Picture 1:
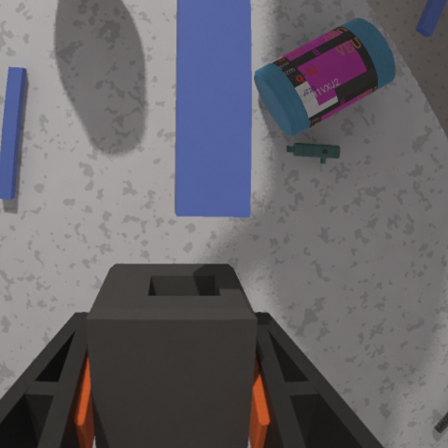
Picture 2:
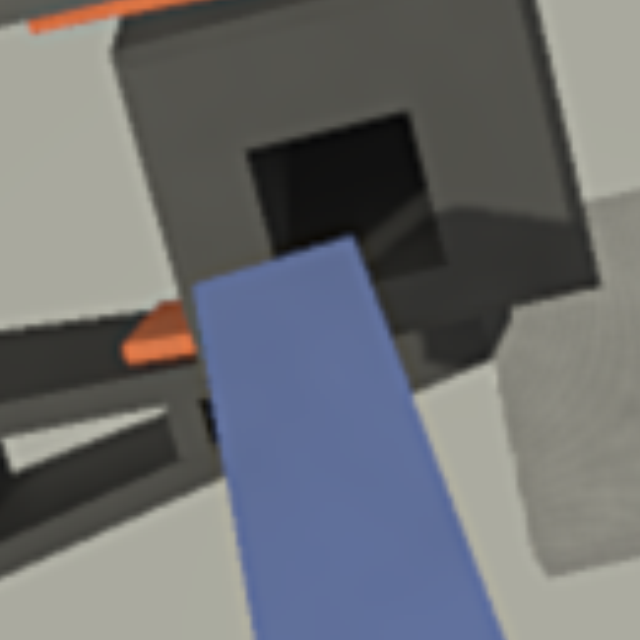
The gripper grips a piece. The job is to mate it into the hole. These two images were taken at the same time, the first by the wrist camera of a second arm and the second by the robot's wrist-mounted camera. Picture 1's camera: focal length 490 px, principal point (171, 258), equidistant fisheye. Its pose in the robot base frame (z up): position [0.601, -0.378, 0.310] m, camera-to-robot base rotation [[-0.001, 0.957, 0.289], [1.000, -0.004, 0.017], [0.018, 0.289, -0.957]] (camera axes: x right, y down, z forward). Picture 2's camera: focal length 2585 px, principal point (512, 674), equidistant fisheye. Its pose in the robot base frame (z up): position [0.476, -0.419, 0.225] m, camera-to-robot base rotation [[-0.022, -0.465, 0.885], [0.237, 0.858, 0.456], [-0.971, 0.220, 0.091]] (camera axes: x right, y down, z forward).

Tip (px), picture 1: (210, 214)
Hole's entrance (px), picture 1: (183, 285)
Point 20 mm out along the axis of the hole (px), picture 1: (184, 148)
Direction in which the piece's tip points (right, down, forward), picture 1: [-0.01, 0.99, 0.15]
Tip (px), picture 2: (295, 335)
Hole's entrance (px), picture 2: (346, 207)
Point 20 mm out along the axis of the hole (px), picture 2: (353, 314)
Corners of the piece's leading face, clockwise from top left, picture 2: (192, 285), (352, 237), (395, 385), (239, 432)
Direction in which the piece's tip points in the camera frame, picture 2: [-0.16, -0.44, 0.88]
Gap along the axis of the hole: 11.2 mm
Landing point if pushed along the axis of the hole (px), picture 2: (295, 275)
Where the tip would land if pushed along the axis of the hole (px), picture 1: (208, 293)
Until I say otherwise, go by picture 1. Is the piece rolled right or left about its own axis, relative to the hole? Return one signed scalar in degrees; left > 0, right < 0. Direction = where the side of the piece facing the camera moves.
-1.3
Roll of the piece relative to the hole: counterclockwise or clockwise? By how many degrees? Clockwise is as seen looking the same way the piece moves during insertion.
Counterclockwise, 1.3°
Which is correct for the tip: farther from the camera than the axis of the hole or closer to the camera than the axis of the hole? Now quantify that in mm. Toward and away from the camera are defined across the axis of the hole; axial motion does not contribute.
Closer, 3.9 mm
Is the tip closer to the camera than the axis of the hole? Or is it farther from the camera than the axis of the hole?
Closer
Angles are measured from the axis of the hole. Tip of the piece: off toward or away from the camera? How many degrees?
Toward, 5.2°
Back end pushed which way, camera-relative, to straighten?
Toward the camera.
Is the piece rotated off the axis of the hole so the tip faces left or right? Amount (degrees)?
Left, 0.4°
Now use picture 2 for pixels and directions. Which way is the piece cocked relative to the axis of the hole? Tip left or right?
Left
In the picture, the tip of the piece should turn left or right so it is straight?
right
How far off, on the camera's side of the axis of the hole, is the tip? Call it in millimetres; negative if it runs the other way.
-4.2
